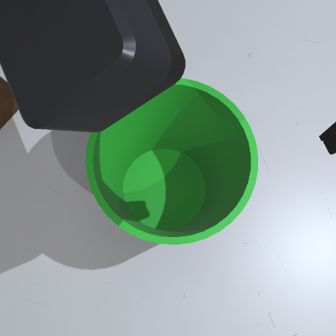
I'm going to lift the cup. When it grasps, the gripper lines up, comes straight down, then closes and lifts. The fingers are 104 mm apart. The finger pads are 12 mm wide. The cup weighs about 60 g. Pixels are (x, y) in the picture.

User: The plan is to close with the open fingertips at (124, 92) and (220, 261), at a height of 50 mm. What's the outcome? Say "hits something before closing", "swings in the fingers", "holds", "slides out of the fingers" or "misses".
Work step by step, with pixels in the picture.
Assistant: Way in: clear.
The fingers overlap it by 25 mm from their tips.
Width at the pads: 82 mm
Once gripped, the pads press on it head-on.
Weight: about 60 g
Center of mass: (167, 177), 0 mm horizontally from the middle of where it's gripped
The pads can hold that.
Answer: holds
